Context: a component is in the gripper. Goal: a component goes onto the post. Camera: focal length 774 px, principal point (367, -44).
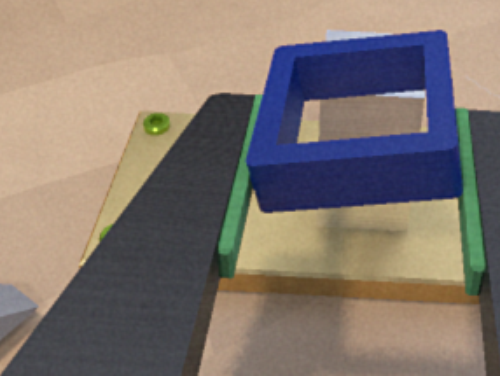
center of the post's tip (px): (373, 62)
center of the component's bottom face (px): (364, 138)
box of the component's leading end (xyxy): [257, 73, 463, 215]
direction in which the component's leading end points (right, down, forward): [0.14, 0.88, 0.45]
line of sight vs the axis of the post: 52°
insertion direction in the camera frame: [-0.06, 0.86, 0.51]
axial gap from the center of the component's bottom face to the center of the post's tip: 5 mm
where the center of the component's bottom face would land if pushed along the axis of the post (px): (362, 160)

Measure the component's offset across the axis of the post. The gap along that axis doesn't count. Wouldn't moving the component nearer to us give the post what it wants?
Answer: No

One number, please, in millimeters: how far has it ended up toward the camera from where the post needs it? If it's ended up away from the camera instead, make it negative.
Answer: +25 mm

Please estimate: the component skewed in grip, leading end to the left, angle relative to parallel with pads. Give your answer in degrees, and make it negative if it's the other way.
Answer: -11

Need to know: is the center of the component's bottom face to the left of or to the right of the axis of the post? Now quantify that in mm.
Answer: left, 1 mm

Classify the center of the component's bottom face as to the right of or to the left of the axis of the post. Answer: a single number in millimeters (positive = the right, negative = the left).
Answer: -1

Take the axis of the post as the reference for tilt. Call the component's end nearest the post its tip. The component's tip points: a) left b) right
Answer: b

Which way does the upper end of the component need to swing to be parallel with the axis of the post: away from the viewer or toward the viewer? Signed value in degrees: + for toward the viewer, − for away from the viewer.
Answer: +3

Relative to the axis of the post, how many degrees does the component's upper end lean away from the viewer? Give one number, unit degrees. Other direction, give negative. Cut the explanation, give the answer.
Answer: +3

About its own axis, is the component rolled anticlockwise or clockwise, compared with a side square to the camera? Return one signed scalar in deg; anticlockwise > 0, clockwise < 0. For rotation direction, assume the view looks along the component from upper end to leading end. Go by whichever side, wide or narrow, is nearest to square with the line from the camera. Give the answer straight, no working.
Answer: -10

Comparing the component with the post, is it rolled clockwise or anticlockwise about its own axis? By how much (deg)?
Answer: clockwise, 1°
